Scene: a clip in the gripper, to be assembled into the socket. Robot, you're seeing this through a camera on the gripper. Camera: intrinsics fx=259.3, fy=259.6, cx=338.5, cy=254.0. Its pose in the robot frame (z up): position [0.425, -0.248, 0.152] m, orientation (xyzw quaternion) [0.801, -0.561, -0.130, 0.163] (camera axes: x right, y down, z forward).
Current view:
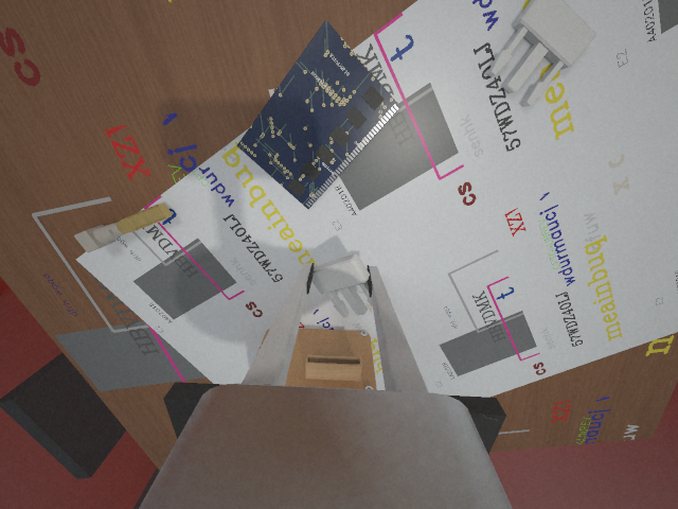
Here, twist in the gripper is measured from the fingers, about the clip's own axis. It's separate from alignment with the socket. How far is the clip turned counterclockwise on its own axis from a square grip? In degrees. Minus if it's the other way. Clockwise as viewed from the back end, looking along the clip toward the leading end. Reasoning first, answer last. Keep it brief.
Across its leading end, its midline runs from [344, 315] to [383, 309]
Square in the fingers, that would run from [342, 323] to [384, 302]
So it's rolled about 29° clockwise
So: -29
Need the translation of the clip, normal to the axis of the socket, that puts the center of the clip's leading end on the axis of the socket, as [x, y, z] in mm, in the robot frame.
[-5.1, 16.3, 6.5]
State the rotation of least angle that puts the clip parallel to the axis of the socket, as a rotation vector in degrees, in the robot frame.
[1, -3, -34]
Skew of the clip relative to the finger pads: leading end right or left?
right
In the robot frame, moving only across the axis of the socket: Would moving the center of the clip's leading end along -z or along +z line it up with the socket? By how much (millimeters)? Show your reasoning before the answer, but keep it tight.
Move right ≈ -16.7 mm, along [0.30, -0.95, 0.05]
Move to the far side ≈ -7.4 mm, along [0.02, -0.05, -1.00]
z: -16.7 × 0.05 + -7.4 × -1.0 = 6.6 mm
So: +z, 6.6 mm
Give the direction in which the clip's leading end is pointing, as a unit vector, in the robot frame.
[-0.62, -0.78, 0.05]
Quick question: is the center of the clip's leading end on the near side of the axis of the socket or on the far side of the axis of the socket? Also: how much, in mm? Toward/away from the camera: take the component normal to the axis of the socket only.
far side, 7.4 mm
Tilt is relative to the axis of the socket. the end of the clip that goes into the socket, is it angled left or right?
right
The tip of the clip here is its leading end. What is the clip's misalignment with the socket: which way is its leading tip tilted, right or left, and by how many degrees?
Right, 34 degrees
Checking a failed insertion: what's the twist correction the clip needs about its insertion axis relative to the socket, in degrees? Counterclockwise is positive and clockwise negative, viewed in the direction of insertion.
28°
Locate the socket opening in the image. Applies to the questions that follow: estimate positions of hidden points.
[333, 360]
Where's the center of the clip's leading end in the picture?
[362, 312]
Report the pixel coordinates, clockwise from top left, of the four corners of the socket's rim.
[308, 355], [359, 358], [360, 364], [307, 362]
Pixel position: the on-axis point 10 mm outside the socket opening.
[334, 348]
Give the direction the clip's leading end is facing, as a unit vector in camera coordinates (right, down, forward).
[0.52, 0.80, 0.29]
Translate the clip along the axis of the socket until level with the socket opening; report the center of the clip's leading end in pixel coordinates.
[358, 353]
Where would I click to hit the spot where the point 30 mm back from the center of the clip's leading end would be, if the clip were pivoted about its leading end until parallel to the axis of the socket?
[366, 271]
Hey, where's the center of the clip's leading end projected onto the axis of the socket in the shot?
[335, 317]
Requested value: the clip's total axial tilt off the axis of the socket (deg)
34 degrees
